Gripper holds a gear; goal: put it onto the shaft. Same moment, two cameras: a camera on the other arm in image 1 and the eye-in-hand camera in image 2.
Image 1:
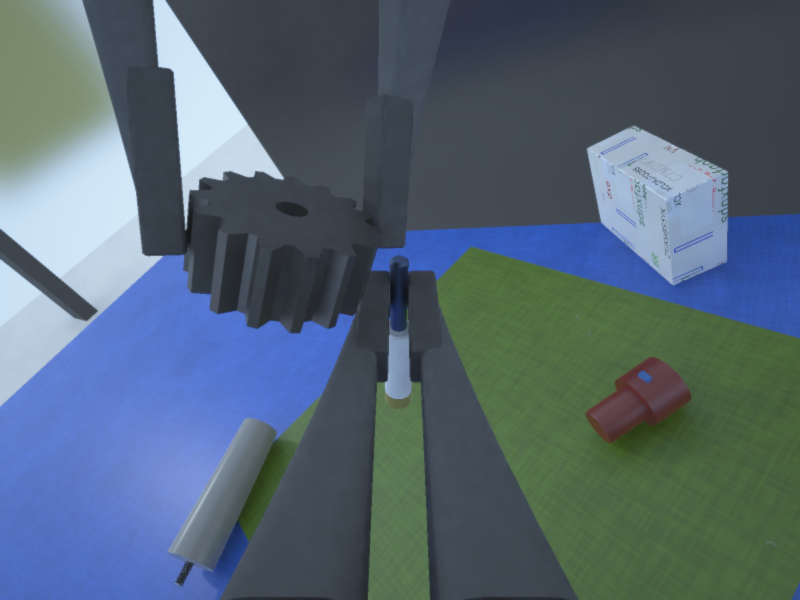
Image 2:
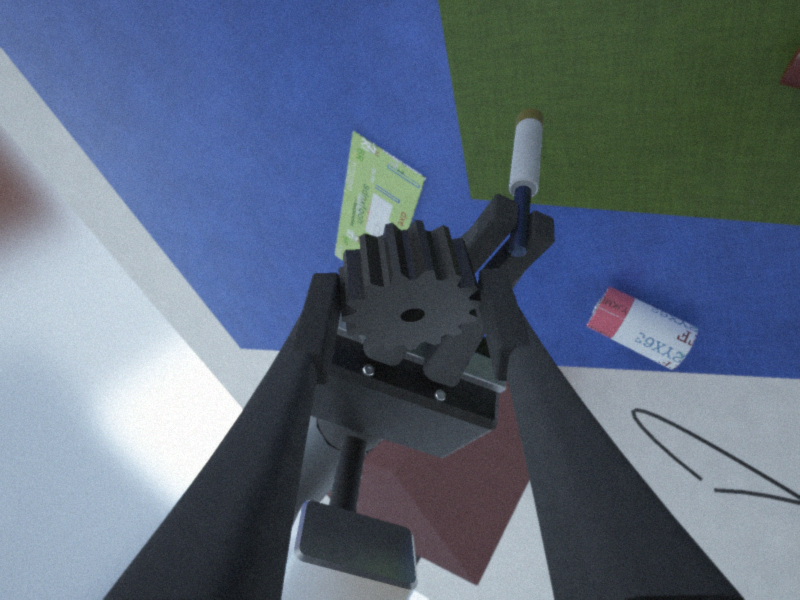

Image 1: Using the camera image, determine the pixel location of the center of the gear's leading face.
[278, 278]
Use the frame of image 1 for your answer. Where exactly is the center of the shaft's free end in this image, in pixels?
[399, 259]
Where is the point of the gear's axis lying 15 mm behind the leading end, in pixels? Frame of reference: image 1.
[289, 220]
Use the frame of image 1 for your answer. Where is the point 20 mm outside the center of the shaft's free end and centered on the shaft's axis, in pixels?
[399, 193]
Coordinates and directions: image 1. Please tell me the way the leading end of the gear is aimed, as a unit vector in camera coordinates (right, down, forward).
[-0.30, 0.82, 0.49]
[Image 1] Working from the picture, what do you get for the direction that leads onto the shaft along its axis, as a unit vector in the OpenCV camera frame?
[-0.01, 0.75, 0.66]
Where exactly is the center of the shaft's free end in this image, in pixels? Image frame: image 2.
[517, 253]
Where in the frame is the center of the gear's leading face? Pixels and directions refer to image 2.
[404, 267]
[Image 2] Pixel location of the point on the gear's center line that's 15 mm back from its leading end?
[411, 307]
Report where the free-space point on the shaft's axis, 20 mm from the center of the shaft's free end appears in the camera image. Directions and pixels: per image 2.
[511, 311]
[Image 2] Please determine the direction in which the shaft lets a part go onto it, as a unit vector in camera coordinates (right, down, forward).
[0.21, -0.82, 0.53]
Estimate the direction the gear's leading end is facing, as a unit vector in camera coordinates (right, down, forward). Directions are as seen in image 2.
[-0.13, -0.80, 0.59]
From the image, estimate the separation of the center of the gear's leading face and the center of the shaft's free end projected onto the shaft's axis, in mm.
7.3 mm
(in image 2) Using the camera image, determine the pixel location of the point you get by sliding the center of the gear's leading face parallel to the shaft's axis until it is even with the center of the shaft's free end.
[409, 248]
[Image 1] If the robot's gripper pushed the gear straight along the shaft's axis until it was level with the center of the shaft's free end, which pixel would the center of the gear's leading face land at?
[283, 301]
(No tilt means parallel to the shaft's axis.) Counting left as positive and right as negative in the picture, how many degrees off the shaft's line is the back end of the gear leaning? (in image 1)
-18°
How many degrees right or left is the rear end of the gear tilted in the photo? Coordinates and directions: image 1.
18° right.
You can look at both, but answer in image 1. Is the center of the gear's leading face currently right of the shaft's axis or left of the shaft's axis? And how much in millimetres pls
left, 30.4 mm
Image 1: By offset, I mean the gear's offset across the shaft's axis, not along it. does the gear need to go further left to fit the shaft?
no
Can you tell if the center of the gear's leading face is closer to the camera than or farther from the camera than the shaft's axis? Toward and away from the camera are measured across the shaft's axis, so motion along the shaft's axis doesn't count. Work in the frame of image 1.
closer
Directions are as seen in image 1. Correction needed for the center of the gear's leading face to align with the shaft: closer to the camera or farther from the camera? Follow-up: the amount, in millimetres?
farther, 12.8 mm
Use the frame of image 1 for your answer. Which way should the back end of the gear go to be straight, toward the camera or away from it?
Toward the camera, by 8°.
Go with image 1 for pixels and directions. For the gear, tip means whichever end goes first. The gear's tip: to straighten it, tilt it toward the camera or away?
Away, by 8°.
